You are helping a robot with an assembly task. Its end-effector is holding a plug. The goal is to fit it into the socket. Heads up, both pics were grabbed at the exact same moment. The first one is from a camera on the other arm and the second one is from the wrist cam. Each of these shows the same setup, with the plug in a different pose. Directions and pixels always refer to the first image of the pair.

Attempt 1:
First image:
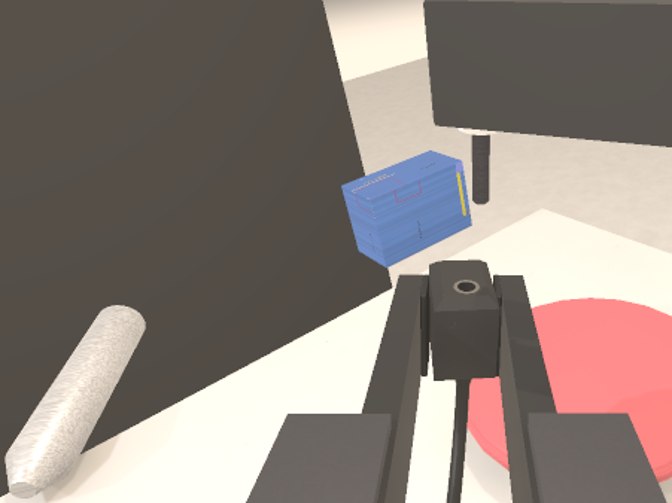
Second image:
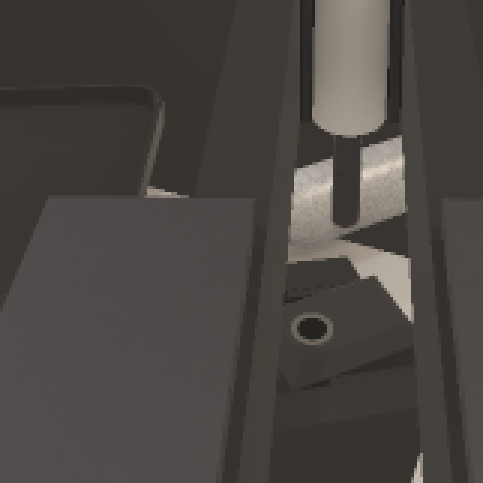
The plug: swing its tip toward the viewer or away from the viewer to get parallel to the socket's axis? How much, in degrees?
2° toward

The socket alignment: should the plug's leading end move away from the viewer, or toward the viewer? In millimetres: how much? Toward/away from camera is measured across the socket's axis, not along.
3 mm toward

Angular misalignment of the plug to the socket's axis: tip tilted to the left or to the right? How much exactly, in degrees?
2° right

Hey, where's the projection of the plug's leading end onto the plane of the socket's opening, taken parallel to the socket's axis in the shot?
(477, 281)

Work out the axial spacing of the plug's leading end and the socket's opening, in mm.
22

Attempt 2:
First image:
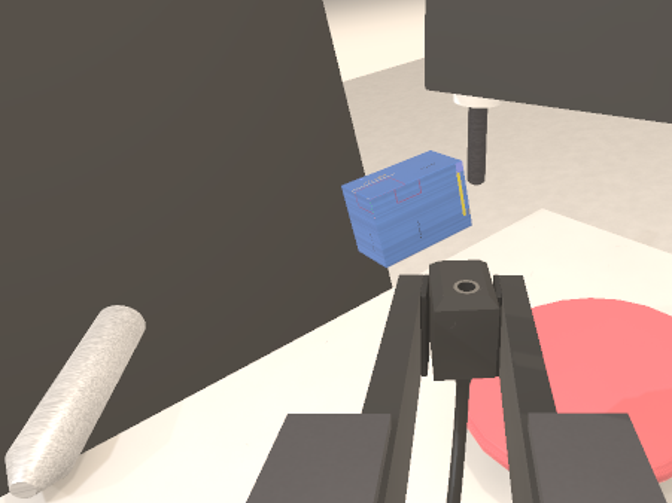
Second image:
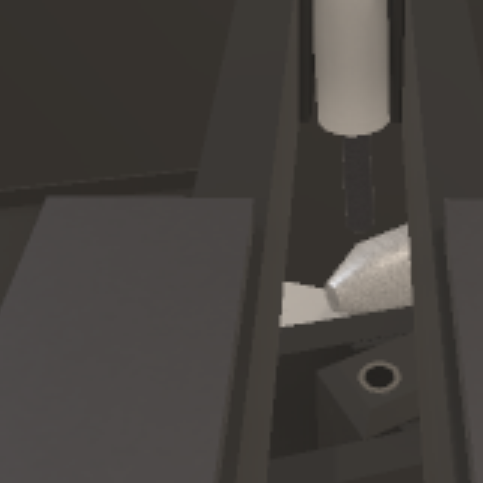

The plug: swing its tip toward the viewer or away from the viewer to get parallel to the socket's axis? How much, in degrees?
2° toward

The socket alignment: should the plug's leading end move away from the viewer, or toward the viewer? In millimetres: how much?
3 mm away

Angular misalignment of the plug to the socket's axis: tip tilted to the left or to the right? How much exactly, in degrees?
1° right

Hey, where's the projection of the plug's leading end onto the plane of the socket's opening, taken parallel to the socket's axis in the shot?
(471, 293)

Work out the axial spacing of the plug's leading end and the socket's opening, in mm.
29

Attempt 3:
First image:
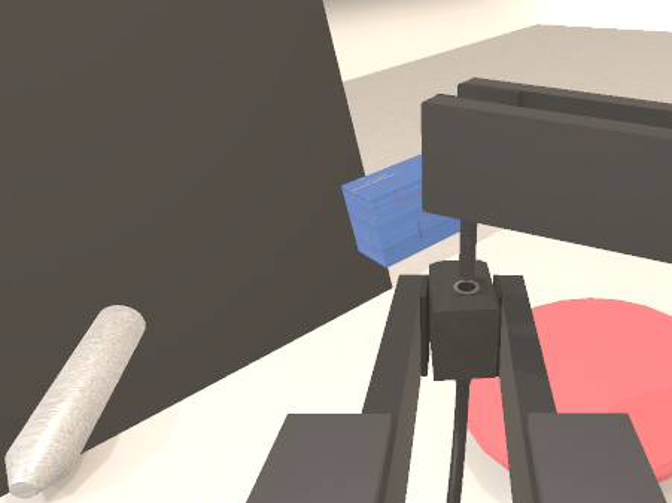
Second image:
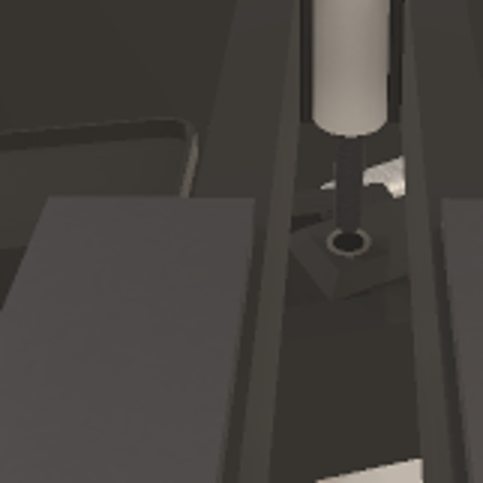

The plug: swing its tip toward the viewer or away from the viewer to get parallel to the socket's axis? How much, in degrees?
0°

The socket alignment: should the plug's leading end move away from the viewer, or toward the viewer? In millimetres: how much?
0 mm

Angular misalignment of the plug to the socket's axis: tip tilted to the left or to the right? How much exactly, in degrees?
0°

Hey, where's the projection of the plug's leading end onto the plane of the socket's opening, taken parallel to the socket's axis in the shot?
(466, 286)

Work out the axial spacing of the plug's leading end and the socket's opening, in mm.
3
